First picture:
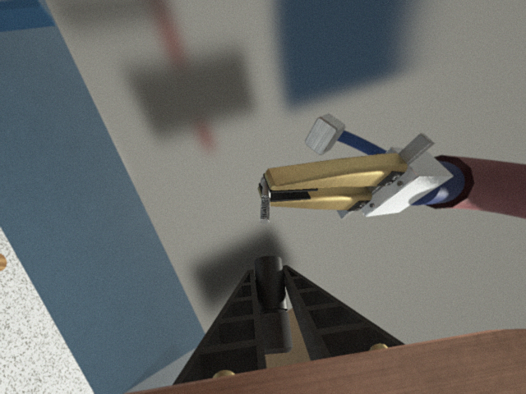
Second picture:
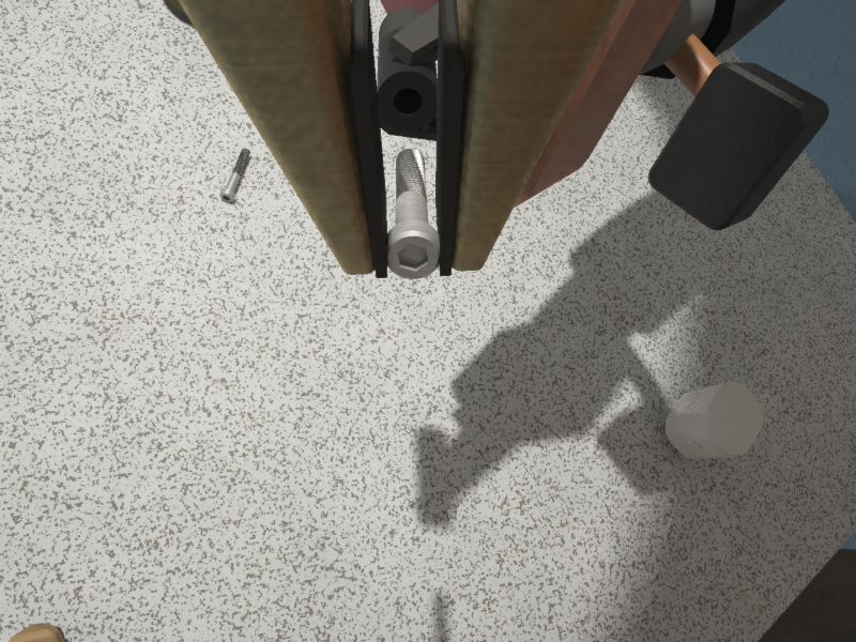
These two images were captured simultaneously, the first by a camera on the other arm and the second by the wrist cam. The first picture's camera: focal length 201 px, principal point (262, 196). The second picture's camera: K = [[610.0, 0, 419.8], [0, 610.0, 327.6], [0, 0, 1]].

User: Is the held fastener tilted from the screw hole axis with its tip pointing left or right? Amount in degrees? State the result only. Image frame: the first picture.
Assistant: Left, 7.1°

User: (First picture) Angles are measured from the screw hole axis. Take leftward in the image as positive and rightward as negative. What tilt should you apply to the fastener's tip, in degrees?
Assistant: -7.1°

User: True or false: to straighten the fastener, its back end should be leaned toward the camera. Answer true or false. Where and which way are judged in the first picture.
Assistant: true

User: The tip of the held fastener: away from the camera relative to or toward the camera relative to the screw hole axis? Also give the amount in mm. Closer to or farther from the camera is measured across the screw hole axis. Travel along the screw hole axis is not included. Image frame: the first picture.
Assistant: Toward, 0.1 mm

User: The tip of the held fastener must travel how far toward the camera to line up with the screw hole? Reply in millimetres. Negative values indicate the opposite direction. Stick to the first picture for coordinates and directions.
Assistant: -0.1
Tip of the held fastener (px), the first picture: (264, 221)
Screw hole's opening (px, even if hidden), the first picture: (268, 260)
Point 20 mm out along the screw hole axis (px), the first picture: (265, 228)
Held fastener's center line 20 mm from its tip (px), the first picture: (265, 197)
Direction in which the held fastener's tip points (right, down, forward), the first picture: [-0.06, 0.76, -0.65]
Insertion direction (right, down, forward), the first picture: [0.07, 0.79, -0.61]
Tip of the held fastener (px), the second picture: (410, 160)
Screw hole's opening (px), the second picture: (408, 102)
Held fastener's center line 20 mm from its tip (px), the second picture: (411, 206)
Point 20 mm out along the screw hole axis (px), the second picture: (409, 147)
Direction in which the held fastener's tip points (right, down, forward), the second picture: [-0.03, -0.64, 0.77]
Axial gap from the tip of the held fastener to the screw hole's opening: 24.7 mm
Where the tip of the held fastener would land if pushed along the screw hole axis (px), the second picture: (408, 103)
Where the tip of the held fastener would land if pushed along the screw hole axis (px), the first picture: (267, 260)
